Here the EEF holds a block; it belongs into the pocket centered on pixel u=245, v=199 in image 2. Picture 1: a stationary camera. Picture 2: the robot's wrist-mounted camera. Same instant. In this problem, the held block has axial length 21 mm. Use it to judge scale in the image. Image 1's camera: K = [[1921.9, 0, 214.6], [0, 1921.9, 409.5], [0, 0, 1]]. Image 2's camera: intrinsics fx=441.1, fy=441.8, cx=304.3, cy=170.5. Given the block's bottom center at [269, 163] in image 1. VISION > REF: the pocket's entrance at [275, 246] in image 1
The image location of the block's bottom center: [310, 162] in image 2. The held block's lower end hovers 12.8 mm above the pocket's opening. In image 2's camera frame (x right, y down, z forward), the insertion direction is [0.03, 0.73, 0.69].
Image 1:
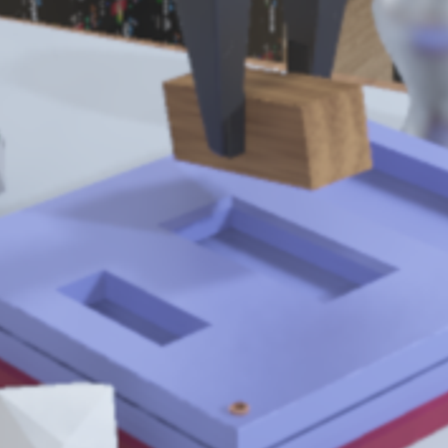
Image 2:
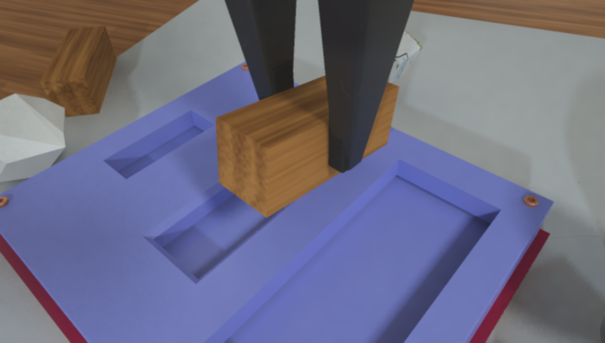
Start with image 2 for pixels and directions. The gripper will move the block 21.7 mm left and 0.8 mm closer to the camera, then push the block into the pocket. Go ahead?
Not yet. Tilt the block's tail end 6.5° left and 6.9° closer to the camera, pivoting on its bottom. Twist it 2.1° counterclockwise, as seen from its tail end. Then make that move, and push it straight in.
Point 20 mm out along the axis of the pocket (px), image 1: [274, 171]
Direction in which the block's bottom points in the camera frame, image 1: [0.14, 0.90, 0.40]
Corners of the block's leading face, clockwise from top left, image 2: [218, 183], [341, 121], [387, 144], [266, 218]
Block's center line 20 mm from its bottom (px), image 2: [315, 103]
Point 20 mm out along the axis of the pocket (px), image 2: [236, 152]
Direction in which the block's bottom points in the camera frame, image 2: [-0.07, 0.81, 0.58]
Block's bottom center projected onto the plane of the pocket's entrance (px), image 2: [311, 190]
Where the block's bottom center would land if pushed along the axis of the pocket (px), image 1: [270, 209]
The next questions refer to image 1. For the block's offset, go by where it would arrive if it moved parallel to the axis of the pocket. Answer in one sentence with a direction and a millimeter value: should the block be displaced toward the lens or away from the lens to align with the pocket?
It should be displaced 21.7 mm toward the lens.
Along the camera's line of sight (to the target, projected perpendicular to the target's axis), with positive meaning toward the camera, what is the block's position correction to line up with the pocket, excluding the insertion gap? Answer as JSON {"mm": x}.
{"mm": 21.7}
